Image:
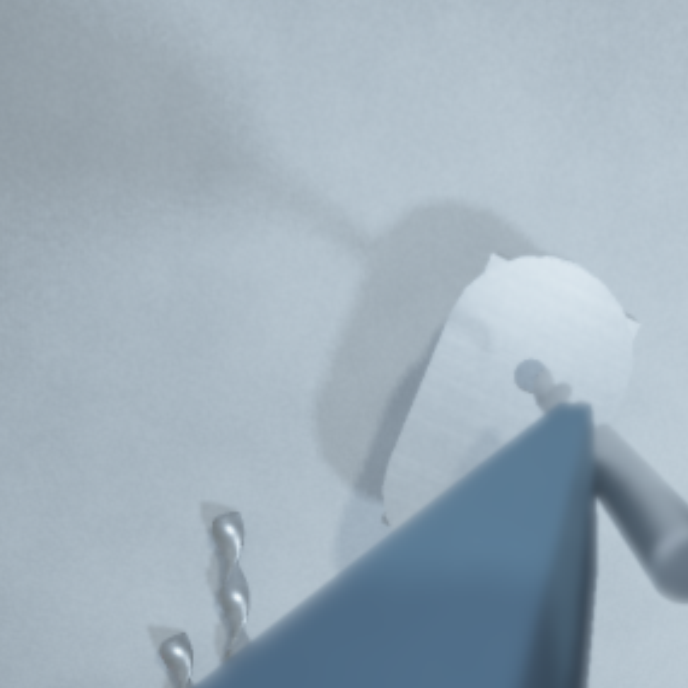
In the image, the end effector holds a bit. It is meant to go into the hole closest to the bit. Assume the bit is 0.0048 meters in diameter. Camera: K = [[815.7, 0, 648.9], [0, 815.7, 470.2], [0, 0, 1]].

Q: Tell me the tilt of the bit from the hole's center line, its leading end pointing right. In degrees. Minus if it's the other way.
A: -9
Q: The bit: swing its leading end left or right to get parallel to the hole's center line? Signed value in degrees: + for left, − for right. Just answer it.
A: -9
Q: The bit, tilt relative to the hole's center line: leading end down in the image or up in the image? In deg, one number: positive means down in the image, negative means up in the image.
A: 0
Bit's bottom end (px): [546, 386]
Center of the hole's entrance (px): [531, 376]
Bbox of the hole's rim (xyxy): [514, 358, 548, 393]
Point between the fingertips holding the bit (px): [648, 484]
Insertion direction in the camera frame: [-0.10, -0.27, 0.96]
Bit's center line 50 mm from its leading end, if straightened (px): [532, 504]
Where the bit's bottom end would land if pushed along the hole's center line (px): [548, 373]
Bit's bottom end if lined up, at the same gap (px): [528, 389]
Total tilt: 9°
